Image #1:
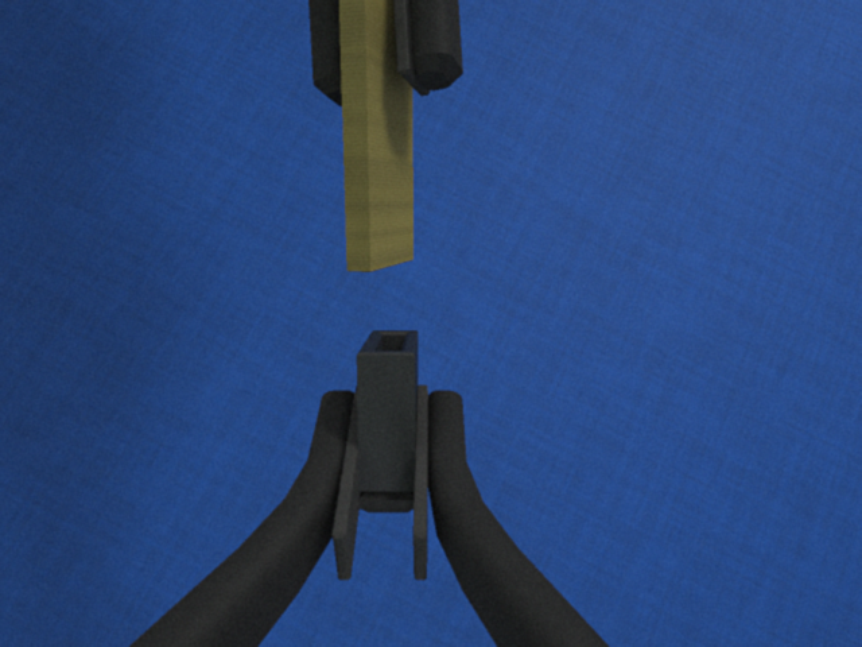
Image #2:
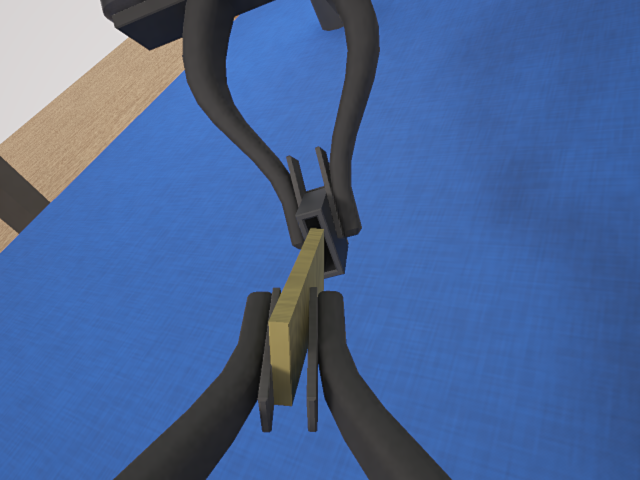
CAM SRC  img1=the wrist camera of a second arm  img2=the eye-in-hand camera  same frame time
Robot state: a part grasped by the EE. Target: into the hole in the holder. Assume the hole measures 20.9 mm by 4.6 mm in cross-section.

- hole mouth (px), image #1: [390, 340]
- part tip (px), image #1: [382, 265]
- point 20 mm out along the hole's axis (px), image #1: [389, 228]
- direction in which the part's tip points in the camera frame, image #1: [0.00, 0.98, 0.20]
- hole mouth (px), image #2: [320, 245]
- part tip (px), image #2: [317, 259]
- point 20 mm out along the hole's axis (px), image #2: [313, 274]
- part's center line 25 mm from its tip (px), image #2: [304, 296]
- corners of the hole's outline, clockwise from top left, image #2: [303, 220], [316, 217], [336, 270], [323, 273]
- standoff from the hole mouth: 13 mm
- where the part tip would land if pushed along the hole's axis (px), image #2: [322, 241]
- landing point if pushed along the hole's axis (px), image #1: [383, 341]
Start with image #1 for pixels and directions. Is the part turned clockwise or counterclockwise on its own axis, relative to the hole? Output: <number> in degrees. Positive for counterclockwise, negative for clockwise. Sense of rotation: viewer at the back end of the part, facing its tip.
-18.1
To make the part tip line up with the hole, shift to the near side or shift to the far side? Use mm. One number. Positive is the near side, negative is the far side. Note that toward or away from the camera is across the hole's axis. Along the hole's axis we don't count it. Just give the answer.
-1
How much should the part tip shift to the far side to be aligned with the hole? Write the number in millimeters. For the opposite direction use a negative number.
1
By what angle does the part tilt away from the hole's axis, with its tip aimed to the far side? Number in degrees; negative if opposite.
3.8
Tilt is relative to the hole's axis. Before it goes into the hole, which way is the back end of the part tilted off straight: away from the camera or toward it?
The back end is tilted 3.8° toward the camera.
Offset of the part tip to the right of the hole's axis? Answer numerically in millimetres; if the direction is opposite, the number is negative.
-1
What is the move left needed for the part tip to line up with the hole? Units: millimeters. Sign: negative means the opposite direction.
-1
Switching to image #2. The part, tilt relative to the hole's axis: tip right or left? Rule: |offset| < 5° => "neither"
neither
